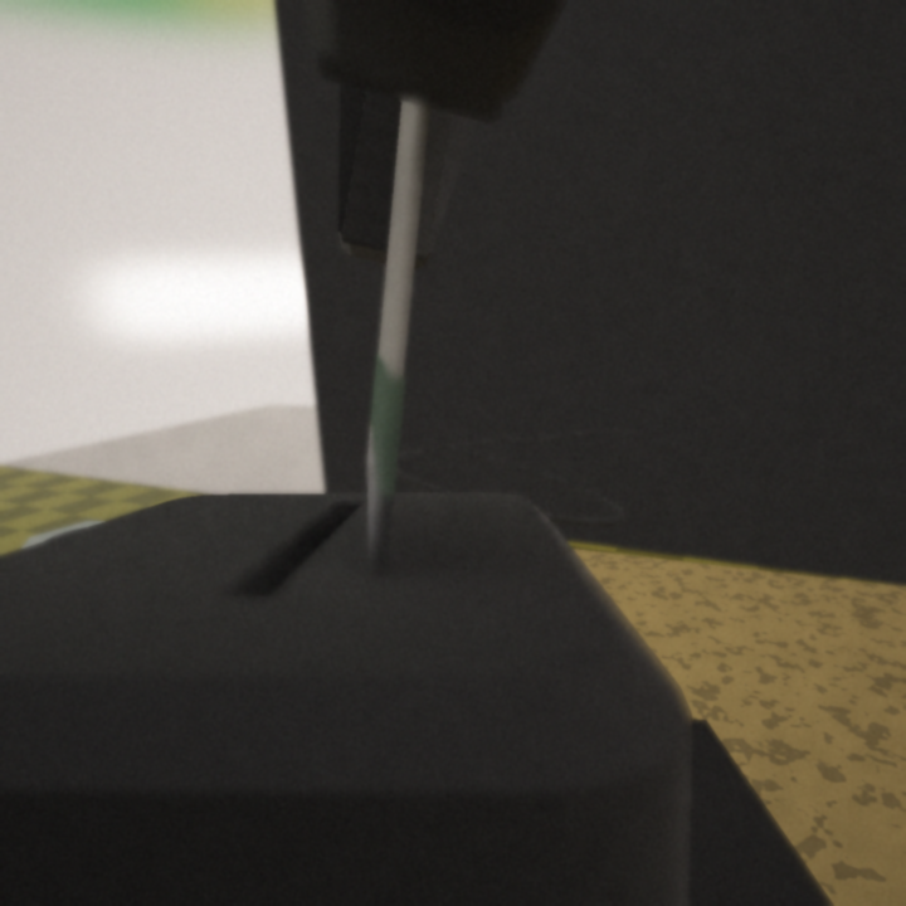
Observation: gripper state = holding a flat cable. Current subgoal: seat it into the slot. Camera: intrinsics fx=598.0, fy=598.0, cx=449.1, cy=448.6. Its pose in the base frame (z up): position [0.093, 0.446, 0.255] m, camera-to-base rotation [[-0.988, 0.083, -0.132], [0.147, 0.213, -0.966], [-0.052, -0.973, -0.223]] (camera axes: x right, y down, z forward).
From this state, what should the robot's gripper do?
Swing the flat cable's tail end 6 degrees left and 7 degrees farther from the camera, pivoting on its leading end. Turn it 10 degrees clockwise, as seen from its tail end. Shift the flat cable 4.1 mm left and 1.5 mm closer to the camera. Then push it straight in.

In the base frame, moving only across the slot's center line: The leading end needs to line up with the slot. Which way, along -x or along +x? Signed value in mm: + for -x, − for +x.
-4.1

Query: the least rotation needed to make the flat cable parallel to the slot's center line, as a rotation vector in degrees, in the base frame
[7, 6, 1]

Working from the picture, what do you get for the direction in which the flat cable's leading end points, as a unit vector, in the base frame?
[0.17, 0.01, -0.99]

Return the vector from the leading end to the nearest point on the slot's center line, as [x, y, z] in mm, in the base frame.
[4.1, 1.6, 0.5]

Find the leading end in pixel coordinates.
(373, 501)

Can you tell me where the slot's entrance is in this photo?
(314, 533)

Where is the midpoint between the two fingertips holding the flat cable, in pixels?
(392, 201)

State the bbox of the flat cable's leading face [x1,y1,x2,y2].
[367, 463, 384, 569]

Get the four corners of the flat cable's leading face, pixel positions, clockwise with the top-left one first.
(367, 463), (374, 464), (384, 569), (370, 568)

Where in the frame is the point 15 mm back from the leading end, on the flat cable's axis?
(394, 287)

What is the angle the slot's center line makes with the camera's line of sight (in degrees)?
78

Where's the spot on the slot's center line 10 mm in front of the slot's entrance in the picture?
(310, 386)

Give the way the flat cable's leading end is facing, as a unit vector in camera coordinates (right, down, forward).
[-0.12, 0.98, 0.18]

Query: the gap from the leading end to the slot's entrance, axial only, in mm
1.8

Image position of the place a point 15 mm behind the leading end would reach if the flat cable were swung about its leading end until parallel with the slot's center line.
(369, 288)

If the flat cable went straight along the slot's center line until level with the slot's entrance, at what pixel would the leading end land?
(373, 526)
